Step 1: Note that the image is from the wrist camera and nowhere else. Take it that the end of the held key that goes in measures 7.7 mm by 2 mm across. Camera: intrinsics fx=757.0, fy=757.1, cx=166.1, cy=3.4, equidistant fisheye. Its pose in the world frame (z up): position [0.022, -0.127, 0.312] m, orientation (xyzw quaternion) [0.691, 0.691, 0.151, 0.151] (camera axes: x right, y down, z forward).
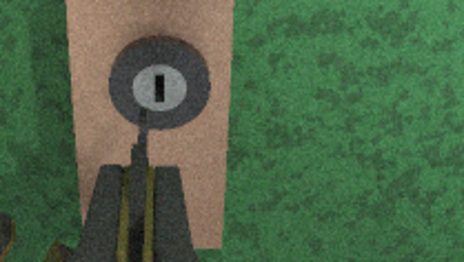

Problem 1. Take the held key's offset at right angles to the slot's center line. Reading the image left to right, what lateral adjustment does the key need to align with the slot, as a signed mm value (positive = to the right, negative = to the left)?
+4 mm
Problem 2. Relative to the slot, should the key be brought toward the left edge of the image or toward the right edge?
It should be brought toward the right edge.
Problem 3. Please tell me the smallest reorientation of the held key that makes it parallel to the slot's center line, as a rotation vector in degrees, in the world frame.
[0, -4, 0]
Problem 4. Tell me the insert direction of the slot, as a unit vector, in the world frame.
[0.00, 0.00, -1.00]
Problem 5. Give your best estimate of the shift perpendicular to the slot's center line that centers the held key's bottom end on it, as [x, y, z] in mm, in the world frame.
[0.4, 3.6, 0.0]
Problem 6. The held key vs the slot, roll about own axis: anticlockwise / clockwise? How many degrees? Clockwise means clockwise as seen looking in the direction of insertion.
0 degrees
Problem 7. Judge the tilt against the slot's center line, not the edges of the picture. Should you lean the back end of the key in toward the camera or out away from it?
toward
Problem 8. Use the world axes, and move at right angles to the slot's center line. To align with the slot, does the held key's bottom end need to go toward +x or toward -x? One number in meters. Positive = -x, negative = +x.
0.000
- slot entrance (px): x=159, y=88
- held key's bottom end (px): x=144, y=111
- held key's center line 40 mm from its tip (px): x=138, y=231
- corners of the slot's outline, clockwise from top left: x=154, y=74, x=164, y=74, x=164, y=102, x=154, y=102
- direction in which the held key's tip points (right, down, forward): [0.00, -0.48, 0.88]
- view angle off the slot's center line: 31 degrees
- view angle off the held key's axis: 37 degrees
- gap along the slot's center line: 0.012 m
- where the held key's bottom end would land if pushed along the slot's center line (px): x=145, y=86
